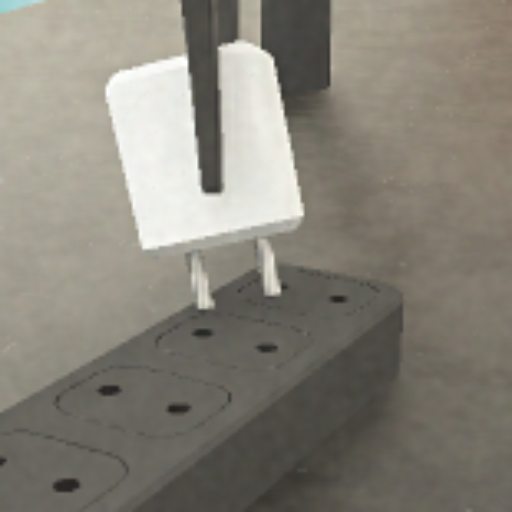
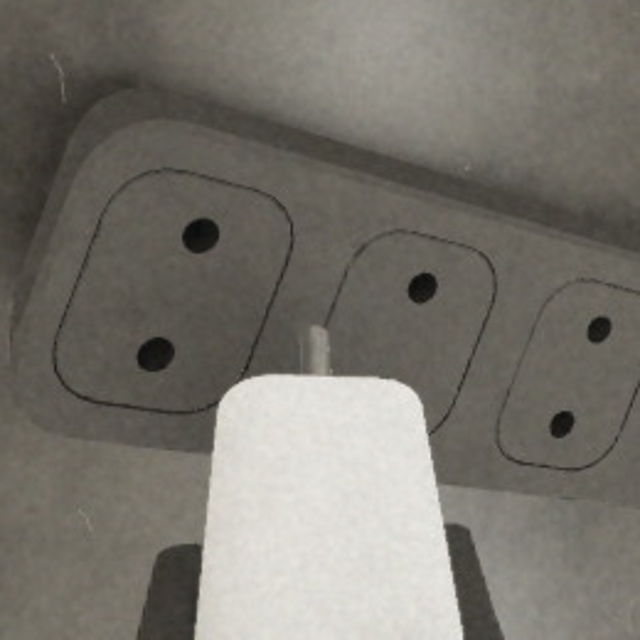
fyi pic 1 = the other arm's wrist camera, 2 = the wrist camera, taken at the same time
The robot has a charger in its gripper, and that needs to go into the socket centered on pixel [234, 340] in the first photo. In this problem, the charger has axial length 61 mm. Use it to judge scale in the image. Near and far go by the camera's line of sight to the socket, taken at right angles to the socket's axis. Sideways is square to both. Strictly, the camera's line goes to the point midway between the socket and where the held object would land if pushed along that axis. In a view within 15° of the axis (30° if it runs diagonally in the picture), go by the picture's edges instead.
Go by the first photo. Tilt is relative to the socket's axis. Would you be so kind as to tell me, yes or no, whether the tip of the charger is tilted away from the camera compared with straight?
No
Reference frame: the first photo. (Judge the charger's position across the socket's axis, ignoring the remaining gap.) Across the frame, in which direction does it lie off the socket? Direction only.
right
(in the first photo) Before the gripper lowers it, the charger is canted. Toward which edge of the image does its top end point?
Left
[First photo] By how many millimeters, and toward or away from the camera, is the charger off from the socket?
17 mm away from the camera.
